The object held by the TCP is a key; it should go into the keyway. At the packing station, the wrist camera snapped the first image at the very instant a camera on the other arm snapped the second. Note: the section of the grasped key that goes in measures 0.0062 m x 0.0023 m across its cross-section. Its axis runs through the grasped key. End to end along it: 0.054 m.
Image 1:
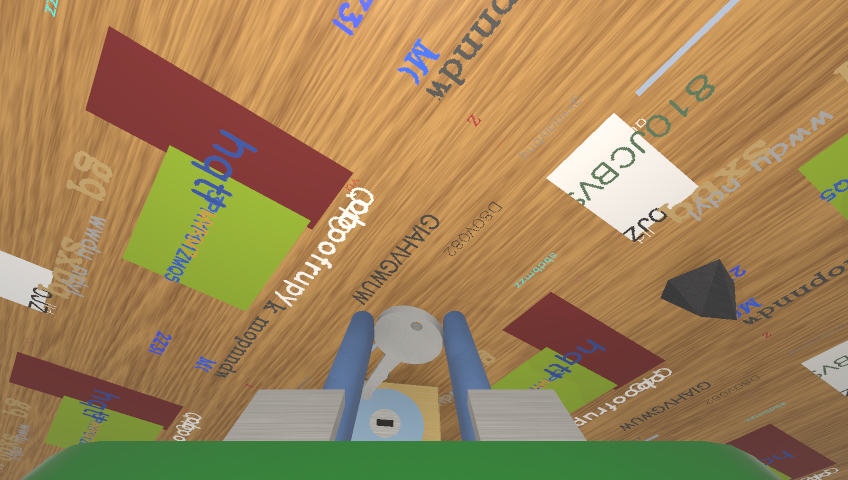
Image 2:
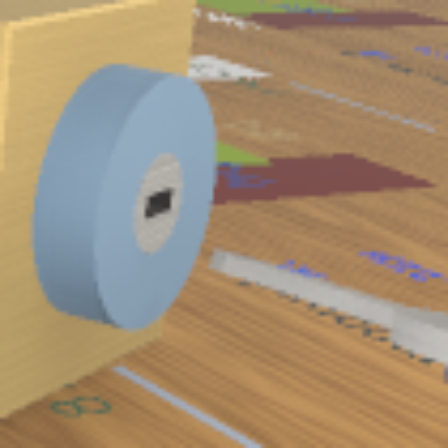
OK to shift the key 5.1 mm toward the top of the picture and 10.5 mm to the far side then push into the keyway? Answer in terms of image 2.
No. That move goes the wrong way. Tilt the key's tail end 4° toward the top of the picture and 16° to the far side, pivoting on its tip. Twist it 13° counterclockwise, as seen from its tail end. Move the key 5.1 mm toward the top of the picture and 10.5 mm to the near side. Then guide it straight in.

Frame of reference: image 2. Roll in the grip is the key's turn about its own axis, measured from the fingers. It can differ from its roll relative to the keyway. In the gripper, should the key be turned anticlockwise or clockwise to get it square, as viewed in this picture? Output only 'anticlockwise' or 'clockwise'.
anticlockwise

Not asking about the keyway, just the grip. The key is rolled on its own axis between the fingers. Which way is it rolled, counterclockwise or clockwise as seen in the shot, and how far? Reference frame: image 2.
Clockwise, 13°
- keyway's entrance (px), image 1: [385, 422]
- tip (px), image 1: [365, 397]
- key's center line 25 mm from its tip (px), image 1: [389, 362]
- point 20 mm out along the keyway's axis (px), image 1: [391, 393]
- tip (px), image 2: [216, 259]
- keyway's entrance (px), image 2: [158, 203]
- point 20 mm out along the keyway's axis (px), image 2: [313, 237]
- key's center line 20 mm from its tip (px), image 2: [345, 300]
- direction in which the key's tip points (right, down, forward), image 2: [-0.70, -0.20, 0.69]
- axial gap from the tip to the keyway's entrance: 4.4 mm
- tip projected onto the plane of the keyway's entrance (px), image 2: [184, 251]
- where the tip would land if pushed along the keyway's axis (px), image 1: [364, 403]

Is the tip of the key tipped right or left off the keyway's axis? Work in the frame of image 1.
left
